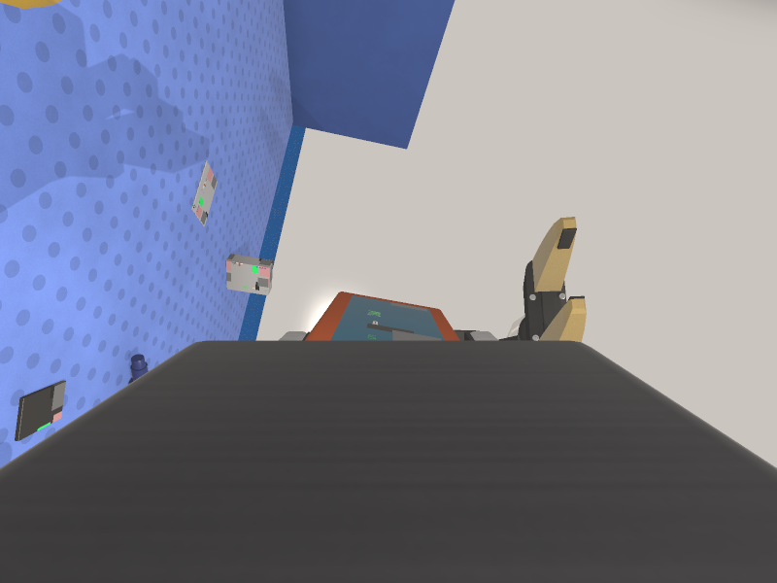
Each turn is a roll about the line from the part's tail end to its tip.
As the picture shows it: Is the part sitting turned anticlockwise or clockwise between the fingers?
Clockwise

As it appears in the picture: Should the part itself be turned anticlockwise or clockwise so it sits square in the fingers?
Anticlockwise

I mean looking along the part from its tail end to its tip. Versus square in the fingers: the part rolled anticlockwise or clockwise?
Clockwise
